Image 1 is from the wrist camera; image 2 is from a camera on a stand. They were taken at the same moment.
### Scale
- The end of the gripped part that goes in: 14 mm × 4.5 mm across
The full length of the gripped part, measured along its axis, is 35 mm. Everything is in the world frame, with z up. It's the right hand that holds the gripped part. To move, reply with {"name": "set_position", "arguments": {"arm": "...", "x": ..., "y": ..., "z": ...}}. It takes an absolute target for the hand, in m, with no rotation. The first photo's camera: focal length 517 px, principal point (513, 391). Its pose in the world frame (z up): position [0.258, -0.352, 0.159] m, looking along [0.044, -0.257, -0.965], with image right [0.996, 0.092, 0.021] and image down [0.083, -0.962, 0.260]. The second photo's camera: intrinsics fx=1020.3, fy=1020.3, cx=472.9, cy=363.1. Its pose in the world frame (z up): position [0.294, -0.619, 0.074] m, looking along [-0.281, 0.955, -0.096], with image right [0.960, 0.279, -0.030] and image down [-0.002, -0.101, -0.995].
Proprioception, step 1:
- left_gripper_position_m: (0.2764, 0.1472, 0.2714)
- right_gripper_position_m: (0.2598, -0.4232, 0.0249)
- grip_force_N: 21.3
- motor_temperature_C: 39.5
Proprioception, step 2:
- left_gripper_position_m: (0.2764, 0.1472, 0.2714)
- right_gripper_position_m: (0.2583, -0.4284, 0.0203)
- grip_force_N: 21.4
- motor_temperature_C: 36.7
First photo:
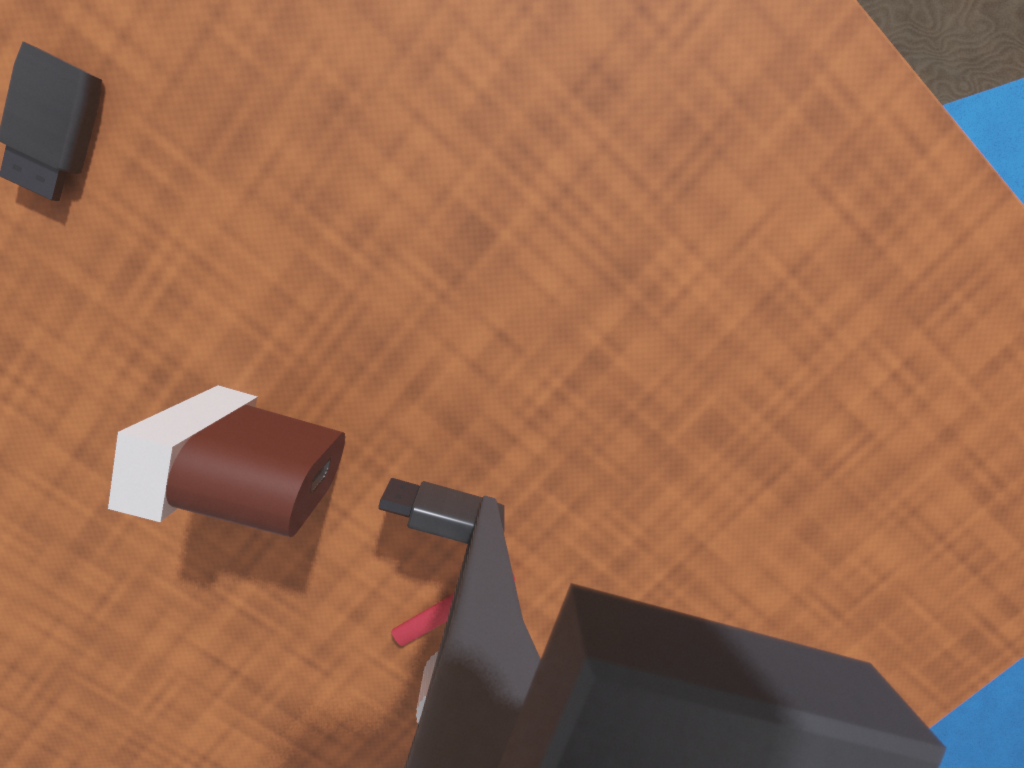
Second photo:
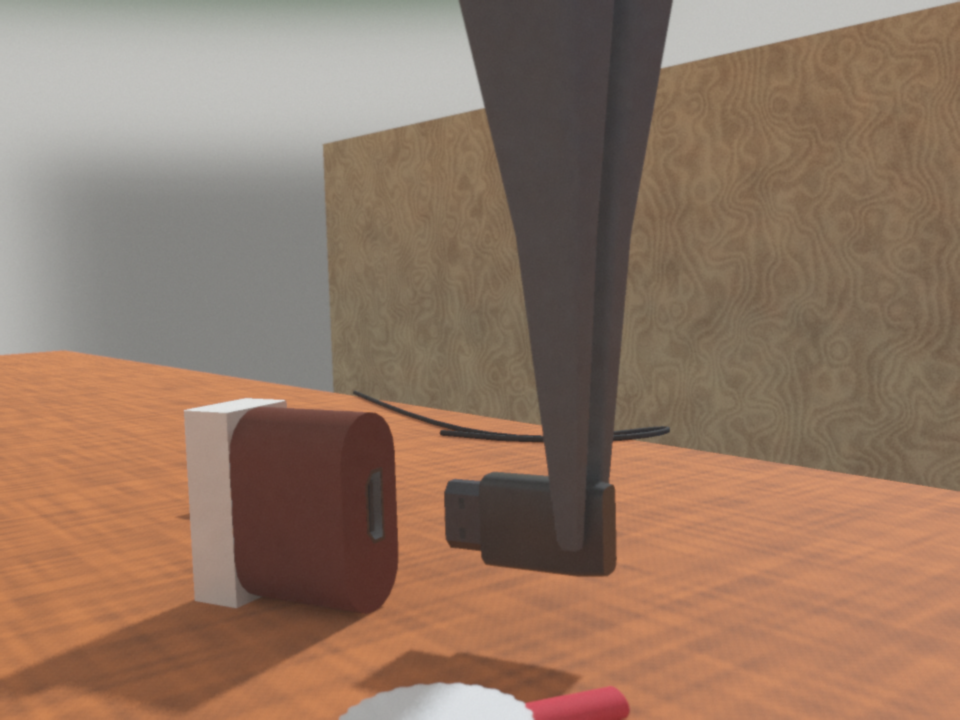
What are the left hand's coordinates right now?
(0.2764, 0.1472, 0.2714)
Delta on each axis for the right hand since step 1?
(-0.0015, -0.0052, -0.0046)
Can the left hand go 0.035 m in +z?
{"name": "set_position", "arguments": {"arm": "left", "x": 0.2764, "y": 0.1472, "z": 0.3064}}
